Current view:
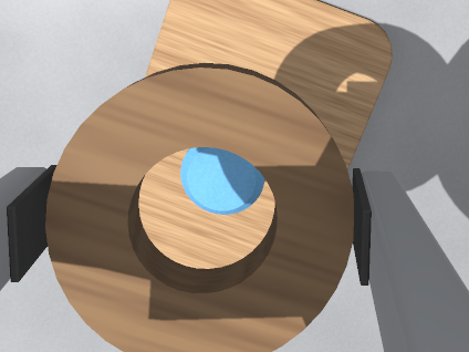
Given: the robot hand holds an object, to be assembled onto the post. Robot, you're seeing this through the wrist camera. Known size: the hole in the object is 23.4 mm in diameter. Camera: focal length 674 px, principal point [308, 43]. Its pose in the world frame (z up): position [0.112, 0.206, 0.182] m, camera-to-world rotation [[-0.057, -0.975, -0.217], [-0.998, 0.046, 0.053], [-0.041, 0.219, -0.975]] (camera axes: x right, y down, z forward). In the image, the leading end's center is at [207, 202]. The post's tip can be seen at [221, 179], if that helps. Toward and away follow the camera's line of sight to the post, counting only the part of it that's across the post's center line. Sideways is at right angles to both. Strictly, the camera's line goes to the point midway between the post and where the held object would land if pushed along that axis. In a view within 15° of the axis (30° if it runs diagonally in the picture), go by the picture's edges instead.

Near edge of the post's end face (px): [233, 149]
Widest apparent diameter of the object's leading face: 282 px
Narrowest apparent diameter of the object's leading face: 273 px
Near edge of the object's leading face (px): [258, 72]
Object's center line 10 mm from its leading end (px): [203, 219]
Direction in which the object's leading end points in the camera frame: [-0.08, -0.05, 1.00]
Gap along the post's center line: 44 mm
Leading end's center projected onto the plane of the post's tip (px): [242, 119]
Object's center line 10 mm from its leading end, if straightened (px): [195, 230]
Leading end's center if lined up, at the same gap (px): [180, 280]
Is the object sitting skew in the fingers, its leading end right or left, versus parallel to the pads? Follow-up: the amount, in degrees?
3.7° left
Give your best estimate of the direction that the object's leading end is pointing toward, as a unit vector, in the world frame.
[-0.17, 0.13, -0.98]
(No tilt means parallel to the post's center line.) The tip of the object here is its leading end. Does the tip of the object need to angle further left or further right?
Further right
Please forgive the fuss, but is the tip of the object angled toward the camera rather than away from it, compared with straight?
No
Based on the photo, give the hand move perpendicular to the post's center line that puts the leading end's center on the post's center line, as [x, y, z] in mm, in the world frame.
[-14.9, 6.2, 0.0]
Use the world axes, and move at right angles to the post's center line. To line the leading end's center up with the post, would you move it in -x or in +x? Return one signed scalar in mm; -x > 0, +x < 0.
15
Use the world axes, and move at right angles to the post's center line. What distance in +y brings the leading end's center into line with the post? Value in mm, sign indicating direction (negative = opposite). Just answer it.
6
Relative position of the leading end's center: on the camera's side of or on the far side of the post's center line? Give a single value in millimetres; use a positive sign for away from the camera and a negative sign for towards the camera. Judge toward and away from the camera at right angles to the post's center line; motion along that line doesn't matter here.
-16
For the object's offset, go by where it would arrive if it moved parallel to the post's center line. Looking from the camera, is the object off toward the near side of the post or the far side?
Near side
